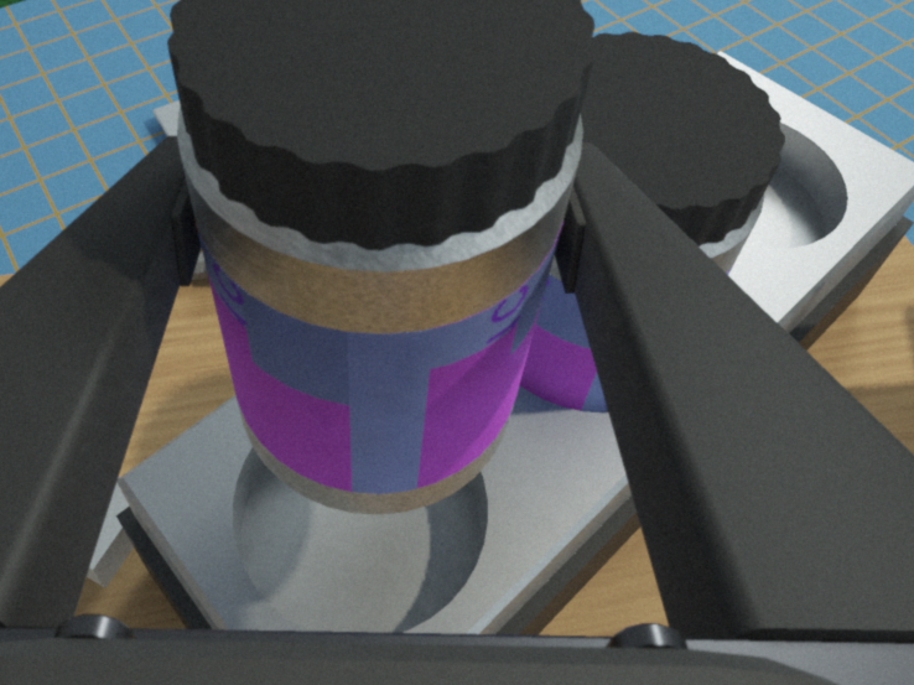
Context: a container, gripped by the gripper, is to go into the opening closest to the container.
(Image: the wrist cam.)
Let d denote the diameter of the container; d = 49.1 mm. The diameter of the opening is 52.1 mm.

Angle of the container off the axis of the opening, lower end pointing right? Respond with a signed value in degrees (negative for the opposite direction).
0
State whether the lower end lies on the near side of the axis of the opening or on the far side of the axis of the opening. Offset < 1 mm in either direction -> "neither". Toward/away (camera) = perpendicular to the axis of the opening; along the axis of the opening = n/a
far side
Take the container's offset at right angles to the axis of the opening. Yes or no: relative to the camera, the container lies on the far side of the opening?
Yes
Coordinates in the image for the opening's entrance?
x=360, y=501
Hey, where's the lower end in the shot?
x=375, y=384
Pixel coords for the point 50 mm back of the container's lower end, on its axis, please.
x=378, y=202
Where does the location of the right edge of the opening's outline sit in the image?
x=487, y=500
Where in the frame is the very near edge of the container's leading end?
x=376, y=507
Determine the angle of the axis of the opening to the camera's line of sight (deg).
22°
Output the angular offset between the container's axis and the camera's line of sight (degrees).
29°
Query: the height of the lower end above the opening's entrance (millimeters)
34 mm
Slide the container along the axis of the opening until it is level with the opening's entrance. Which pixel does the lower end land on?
x=374, y=463
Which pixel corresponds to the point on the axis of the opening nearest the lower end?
x=359, y=425
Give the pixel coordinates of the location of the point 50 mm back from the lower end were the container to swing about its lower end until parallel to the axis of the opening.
x=378, y=204
